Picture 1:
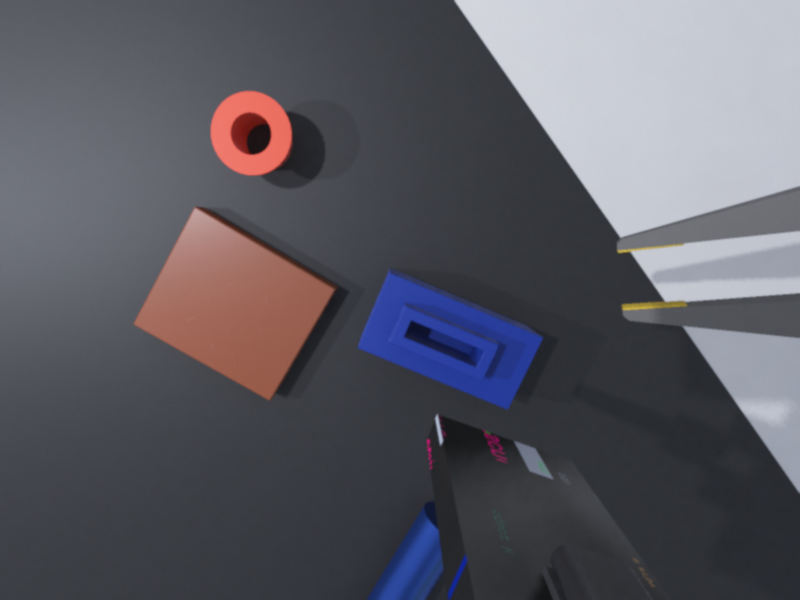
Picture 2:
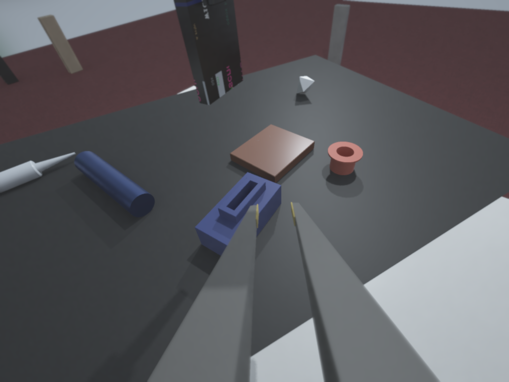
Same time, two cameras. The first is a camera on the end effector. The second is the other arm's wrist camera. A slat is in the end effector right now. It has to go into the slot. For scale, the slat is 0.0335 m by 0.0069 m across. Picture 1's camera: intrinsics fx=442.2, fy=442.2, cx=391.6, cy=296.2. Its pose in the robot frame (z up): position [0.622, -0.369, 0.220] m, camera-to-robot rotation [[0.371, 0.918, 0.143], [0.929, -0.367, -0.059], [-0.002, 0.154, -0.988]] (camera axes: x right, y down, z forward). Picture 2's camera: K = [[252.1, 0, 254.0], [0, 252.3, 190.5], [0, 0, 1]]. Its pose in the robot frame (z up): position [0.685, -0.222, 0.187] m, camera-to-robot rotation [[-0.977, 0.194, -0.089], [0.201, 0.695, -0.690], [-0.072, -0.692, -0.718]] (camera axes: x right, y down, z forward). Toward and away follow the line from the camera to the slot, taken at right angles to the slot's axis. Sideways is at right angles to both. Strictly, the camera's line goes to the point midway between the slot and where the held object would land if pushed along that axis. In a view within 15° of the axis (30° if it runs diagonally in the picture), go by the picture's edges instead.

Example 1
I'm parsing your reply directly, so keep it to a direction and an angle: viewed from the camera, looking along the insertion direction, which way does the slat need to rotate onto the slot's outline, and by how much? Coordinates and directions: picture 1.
clockwise 3°
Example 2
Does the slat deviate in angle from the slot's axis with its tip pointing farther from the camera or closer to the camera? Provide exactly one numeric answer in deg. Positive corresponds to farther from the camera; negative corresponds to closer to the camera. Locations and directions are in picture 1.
-1
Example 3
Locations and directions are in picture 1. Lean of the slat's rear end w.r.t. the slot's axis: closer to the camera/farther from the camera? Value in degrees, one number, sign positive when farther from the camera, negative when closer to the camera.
1
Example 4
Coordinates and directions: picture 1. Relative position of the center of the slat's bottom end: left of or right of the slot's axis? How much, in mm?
right, 1.6 mm
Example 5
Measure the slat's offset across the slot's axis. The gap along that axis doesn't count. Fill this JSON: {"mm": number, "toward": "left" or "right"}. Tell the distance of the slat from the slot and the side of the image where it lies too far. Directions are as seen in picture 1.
{"mm": 1.6, "toward": "right"}
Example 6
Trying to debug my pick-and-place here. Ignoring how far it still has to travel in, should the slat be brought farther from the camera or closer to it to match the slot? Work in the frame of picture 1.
Closer
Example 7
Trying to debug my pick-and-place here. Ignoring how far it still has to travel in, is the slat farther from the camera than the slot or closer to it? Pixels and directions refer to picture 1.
Farther
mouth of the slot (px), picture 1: (444, 344)
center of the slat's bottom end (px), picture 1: (499, 450)
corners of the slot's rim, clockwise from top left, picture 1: (411, 320), (484, 351), (477, 367), (403, 337)
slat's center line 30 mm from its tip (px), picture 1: (540, 543)
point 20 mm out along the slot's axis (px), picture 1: (450, 357)
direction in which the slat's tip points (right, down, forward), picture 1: [0.01, -0.17, 0.98]
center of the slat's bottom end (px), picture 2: (222, 91)
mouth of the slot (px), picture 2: (242, 194)
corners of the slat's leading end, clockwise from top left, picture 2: (199, 103), (233, 79), (243, 80), (209, 105)
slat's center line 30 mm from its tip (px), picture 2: (211, 31)
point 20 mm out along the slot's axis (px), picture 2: (239, 176)
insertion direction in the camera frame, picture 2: [0.07, 0.69, 0.72]
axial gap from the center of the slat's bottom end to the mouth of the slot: 89.1 mm
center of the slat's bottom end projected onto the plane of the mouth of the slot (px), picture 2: (240, 196)
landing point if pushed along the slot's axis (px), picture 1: (450, 347)
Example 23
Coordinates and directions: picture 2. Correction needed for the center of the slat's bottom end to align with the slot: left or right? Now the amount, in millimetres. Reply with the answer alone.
right, 2.2 mm
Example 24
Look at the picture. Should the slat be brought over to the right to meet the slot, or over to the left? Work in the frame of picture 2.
right
